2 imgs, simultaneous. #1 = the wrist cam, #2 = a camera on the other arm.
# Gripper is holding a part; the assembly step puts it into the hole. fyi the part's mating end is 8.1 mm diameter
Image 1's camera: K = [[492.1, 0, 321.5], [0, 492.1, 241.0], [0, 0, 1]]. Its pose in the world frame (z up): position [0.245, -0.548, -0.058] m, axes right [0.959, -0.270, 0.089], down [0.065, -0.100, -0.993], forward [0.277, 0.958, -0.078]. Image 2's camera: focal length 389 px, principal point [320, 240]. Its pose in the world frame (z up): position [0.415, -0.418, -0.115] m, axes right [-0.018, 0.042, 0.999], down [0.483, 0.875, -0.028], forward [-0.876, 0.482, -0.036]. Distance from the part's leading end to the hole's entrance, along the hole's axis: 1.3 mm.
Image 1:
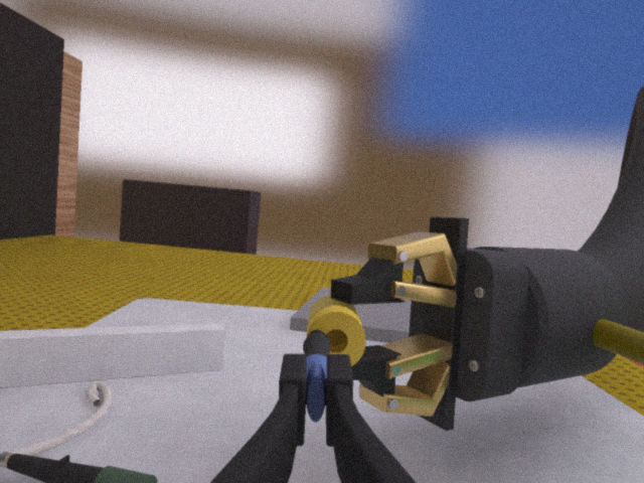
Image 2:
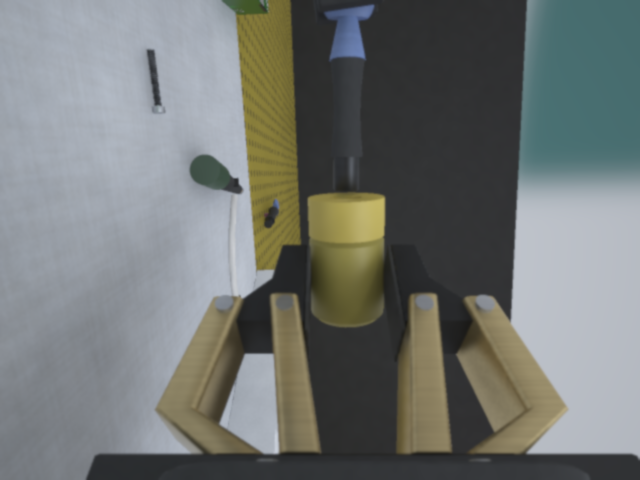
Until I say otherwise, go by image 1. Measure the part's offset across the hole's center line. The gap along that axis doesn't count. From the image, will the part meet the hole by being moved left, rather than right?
No
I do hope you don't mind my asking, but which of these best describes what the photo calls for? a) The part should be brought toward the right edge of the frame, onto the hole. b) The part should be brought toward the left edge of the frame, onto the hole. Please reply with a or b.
a
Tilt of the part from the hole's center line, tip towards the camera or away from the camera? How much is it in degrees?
Away, 1 deg
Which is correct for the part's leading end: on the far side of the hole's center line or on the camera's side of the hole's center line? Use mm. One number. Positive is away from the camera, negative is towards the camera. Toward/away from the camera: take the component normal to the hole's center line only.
-1
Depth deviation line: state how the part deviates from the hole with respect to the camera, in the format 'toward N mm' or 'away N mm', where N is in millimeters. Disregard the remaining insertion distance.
toward 1 mm
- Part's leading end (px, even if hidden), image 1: [316, 339]
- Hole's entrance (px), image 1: [335, 341]
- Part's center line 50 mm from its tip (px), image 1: [316, 384]
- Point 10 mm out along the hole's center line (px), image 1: [336, 348]
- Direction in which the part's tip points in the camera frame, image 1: [-0.01, -0.05, 1.00]
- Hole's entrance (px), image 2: [346, 197]
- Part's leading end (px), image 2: [346, 190]
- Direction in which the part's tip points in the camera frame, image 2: [0.01, 0.97, 0.23]
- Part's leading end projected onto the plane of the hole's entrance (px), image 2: [346, 194]
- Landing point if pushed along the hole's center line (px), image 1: [316, 338]
